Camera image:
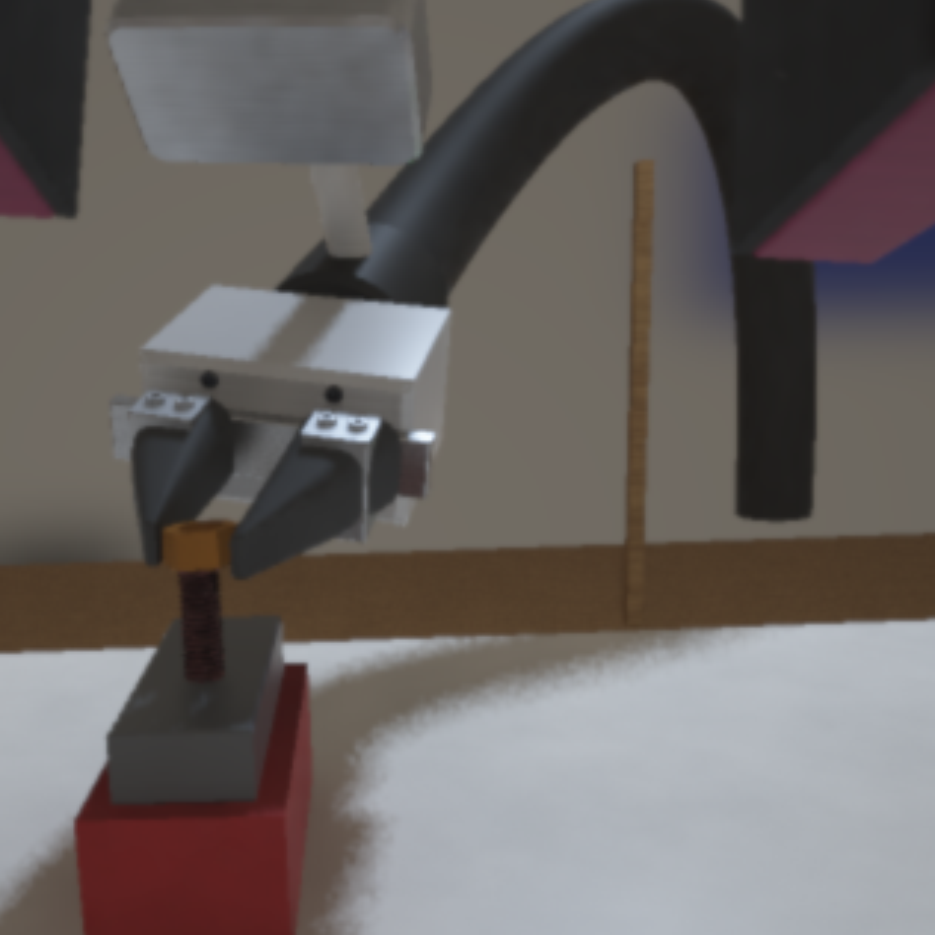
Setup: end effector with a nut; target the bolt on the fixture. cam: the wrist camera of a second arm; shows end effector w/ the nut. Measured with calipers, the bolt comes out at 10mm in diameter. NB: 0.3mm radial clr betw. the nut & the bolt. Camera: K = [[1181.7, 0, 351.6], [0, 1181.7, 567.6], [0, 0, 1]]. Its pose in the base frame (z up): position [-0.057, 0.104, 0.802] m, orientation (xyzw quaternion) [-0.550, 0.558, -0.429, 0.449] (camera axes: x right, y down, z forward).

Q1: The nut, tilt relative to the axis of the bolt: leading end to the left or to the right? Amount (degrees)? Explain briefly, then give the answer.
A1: Leading end at [204, 562]
10 mm back along its center line: [199, 520]
If it were straight, that would be at [201, 520]
The difference has a component of 2.1 px to the left
At about 4.41 px/mm, that's 2.1 / 4.41 = 0.5 mm
Its back end leans asin(0.5 / 10) = 3° that way, so its leading end points to the right
So: 3 degrees right
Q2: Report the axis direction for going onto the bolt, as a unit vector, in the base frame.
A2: [0.00, 0.00, -1.00]
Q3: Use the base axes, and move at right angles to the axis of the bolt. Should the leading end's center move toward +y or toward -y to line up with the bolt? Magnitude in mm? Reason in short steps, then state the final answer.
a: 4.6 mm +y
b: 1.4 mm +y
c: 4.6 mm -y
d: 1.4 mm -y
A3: Move to the right ≈ -1.4 mm, along [0.15, -0.99, 0.00]
Move further from the camera ≈ 0.4 mm, along [0.99, 0.15, 0.00]
y: -1.4 × -0.99 + 0.4 × 0.15 = 1.4 mm
So: b
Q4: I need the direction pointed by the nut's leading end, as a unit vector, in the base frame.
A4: [-0.01, -0.05, -1.00]
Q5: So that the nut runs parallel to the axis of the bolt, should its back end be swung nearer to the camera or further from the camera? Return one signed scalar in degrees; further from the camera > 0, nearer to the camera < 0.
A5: -1
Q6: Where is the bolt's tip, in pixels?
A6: [198, 567]
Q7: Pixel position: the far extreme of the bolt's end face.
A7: [198, 563]
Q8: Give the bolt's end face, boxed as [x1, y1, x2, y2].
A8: [177, 563, 219, 572]
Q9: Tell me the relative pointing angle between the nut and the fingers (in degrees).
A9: 74
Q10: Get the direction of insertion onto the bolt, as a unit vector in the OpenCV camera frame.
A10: [0.03, 0.97, 0.23]
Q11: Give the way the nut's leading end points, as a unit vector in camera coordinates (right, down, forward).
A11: [0.08, 0.97, 0.21]
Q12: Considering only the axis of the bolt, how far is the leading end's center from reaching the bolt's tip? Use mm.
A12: 1.2 mm
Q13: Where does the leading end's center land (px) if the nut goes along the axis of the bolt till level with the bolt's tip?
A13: [204, 567]
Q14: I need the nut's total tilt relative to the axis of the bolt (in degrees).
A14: 3
